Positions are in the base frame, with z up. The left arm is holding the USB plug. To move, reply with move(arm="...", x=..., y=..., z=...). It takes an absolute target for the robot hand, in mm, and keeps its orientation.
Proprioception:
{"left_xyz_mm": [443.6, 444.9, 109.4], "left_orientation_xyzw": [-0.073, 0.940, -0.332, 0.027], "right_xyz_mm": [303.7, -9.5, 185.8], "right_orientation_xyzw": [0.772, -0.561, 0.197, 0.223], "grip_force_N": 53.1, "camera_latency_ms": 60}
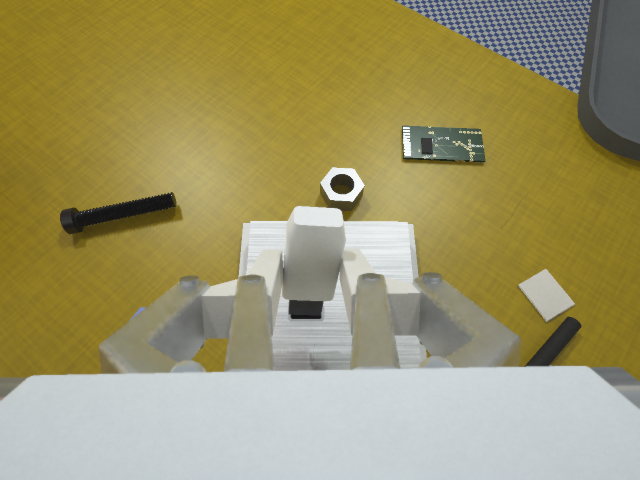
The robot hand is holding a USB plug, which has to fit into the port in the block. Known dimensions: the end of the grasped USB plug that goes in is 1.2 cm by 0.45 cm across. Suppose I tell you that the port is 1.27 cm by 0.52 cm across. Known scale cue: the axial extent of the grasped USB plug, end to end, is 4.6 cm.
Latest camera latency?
60 ms
